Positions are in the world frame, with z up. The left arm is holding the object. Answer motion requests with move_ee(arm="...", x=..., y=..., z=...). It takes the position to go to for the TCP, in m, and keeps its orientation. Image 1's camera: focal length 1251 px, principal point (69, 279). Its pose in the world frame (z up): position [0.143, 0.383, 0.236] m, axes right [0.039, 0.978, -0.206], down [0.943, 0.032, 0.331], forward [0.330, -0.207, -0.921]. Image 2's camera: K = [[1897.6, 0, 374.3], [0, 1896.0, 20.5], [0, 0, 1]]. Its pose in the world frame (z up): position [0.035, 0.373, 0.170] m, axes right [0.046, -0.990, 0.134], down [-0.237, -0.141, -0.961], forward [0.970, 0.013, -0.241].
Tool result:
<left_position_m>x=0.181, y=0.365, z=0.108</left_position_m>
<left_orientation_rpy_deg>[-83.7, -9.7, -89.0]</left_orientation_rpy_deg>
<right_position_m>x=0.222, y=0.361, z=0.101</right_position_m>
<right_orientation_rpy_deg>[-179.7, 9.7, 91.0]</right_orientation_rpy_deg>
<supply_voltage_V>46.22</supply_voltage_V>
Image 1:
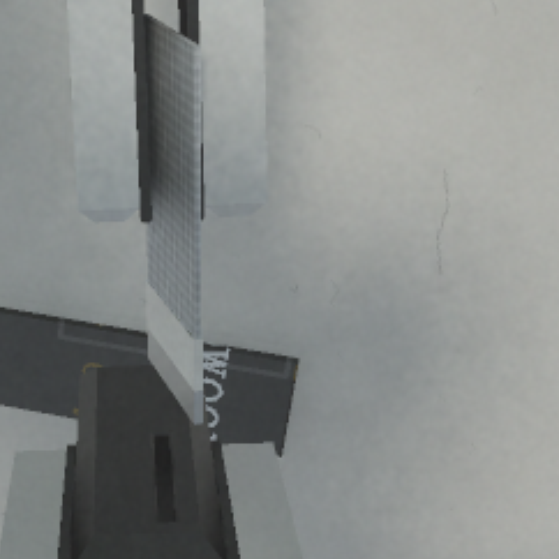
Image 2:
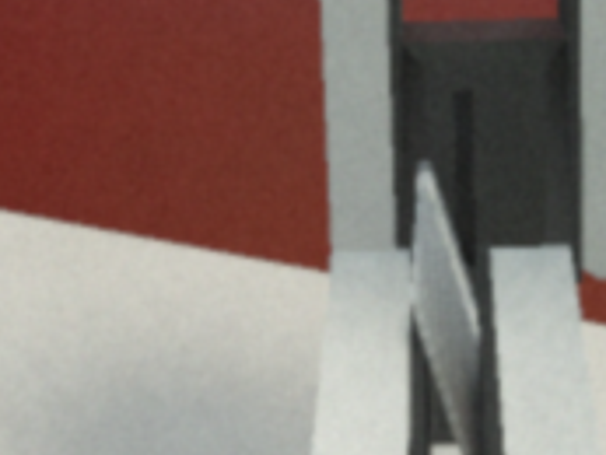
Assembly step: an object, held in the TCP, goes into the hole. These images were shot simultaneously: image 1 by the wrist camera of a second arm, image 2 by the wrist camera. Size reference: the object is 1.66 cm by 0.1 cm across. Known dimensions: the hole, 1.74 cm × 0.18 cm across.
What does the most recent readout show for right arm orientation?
[-179.7, 9.7, 91.0]
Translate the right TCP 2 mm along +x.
move_ee(arm="right", x=0.224, y=0.361, z=0.101)
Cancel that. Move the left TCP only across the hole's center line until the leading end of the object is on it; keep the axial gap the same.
move_ee(arm="left", x=0.181, y=0.364, z=0.112)
